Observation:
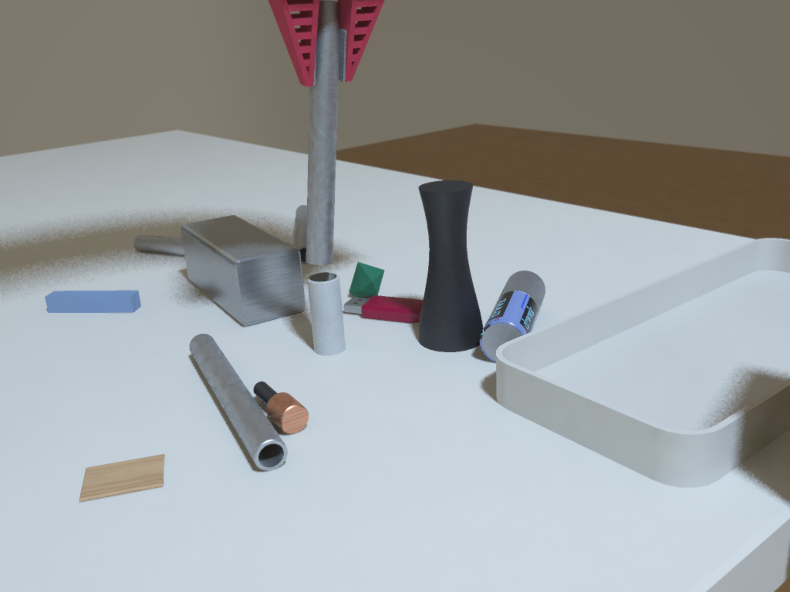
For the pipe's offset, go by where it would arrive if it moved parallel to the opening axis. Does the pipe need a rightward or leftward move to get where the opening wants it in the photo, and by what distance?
Rightward, 1 mm
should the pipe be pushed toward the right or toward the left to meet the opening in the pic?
toward the right
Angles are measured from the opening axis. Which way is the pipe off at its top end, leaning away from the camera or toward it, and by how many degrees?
Away from the camera, 4°
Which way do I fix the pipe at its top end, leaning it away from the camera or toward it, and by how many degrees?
Toward the camera, 4°
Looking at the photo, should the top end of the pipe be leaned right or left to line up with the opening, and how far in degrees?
Left, 7°
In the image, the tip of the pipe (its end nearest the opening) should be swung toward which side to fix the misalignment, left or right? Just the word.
right
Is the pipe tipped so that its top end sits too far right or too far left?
right
